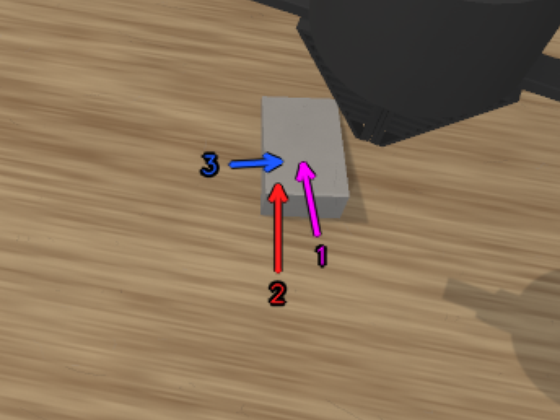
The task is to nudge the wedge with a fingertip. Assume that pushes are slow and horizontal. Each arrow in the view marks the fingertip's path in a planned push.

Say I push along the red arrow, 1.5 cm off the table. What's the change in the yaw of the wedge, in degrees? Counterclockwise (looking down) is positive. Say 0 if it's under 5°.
-18
